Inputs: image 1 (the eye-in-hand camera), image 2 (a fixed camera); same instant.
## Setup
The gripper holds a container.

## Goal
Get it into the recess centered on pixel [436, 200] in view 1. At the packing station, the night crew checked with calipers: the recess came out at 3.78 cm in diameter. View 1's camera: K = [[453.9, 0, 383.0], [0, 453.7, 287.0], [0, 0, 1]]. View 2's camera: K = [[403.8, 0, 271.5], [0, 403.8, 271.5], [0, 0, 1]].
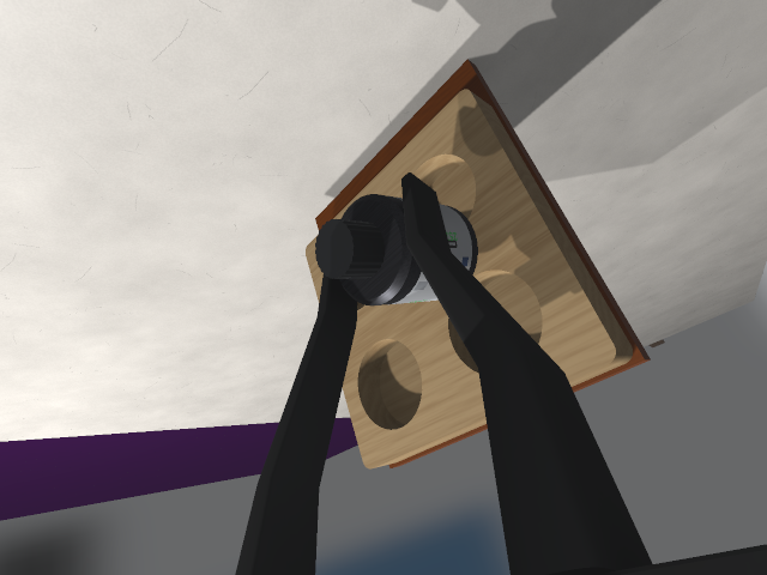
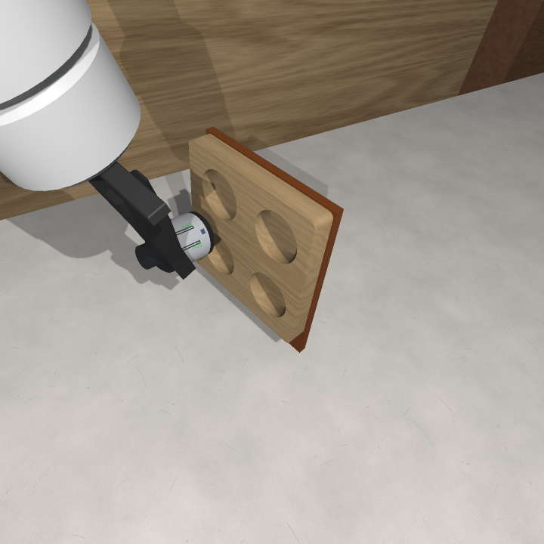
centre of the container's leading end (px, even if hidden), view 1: [440, 252]
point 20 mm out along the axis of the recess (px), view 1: [403, 187]
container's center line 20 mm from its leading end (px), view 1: [403, 251]
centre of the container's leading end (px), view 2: [200, 232]
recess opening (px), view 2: [218, 253]
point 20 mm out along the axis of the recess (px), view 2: [198, 265]
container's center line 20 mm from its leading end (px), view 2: [178, 242]
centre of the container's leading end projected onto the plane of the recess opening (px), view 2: [217, 224]
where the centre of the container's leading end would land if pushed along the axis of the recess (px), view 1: [466, 259]
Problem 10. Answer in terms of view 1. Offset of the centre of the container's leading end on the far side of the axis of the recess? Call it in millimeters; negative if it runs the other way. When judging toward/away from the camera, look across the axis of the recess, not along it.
-23.9
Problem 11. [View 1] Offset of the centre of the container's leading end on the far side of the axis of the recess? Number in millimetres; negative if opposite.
-23.9
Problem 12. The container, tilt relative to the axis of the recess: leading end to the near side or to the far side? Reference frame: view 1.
far side
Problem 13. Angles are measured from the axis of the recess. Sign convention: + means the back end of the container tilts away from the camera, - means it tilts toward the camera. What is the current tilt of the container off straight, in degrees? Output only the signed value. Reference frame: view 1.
-3
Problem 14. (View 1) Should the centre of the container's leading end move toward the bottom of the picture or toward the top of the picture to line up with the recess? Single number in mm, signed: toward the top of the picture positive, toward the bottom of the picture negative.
18.2
